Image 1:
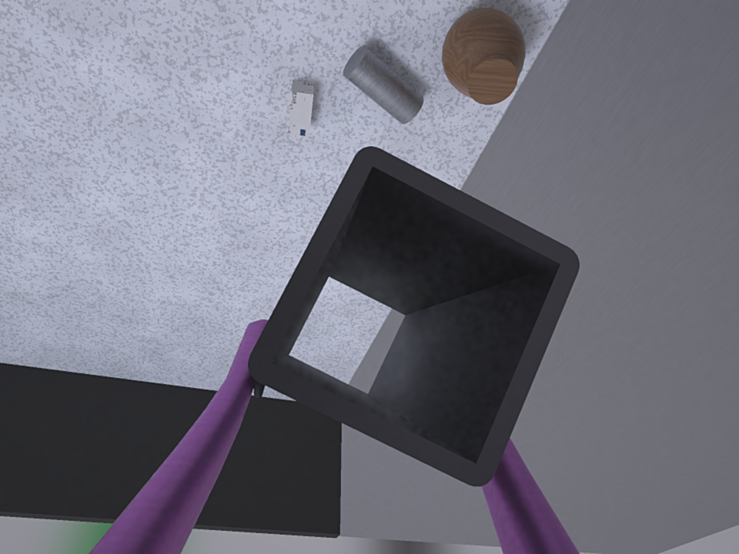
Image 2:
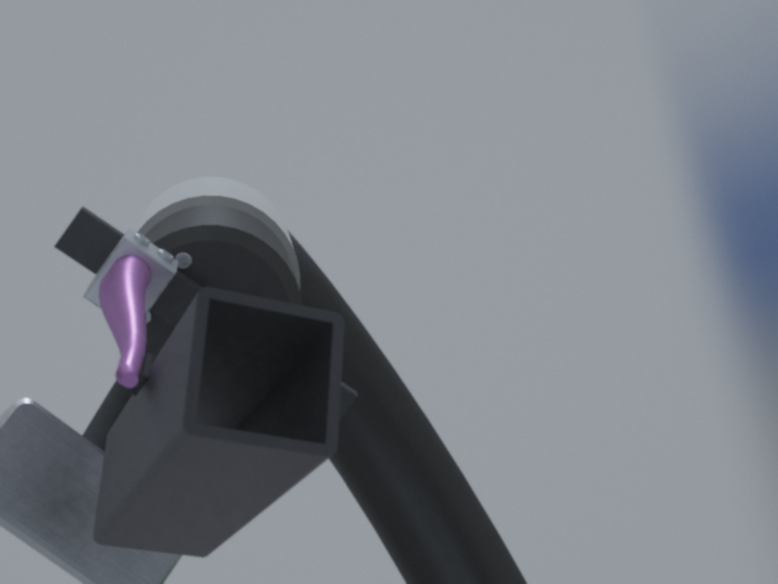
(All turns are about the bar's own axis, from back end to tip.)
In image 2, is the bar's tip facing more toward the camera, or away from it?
toward
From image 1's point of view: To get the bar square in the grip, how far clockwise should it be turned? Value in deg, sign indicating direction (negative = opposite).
-22.2
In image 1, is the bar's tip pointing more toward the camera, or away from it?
away
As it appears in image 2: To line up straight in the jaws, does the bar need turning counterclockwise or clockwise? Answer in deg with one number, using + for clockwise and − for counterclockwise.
22.2
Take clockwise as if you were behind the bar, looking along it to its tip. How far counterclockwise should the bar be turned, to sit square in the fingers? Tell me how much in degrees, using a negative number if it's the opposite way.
22.2
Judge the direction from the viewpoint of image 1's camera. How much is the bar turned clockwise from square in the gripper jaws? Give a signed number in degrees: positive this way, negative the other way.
22.2
